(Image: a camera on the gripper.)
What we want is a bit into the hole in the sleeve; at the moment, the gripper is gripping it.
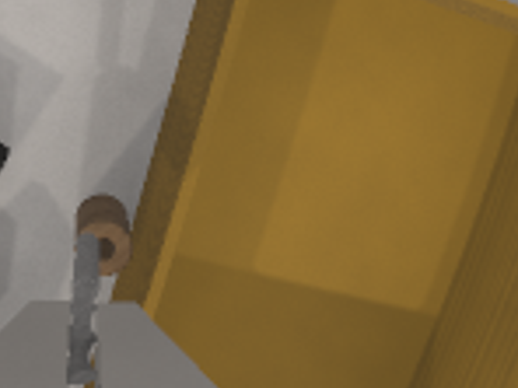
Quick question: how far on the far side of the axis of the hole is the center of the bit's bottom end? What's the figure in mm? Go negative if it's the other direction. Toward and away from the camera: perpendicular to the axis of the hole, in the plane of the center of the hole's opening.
-3.0

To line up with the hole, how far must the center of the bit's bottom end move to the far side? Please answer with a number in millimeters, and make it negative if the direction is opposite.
3.0
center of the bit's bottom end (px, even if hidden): (87, 242)
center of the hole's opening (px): (103, 249)
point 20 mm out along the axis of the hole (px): (105, 282)
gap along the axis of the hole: 3.0 mm
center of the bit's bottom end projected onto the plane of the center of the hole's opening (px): (87, 238)
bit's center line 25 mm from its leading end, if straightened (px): (87, 283)
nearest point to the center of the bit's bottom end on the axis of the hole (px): (103, 254)
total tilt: 1 deg
